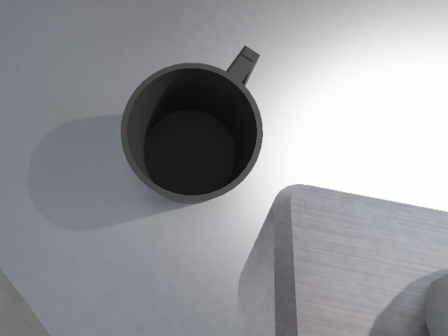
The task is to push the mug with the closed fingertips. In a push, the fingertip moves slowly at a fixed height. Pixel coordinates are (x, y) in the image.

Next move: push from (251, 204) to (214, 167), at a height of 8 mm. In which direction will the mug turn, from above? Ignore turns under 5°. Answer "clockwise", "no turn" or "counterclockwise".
no turn
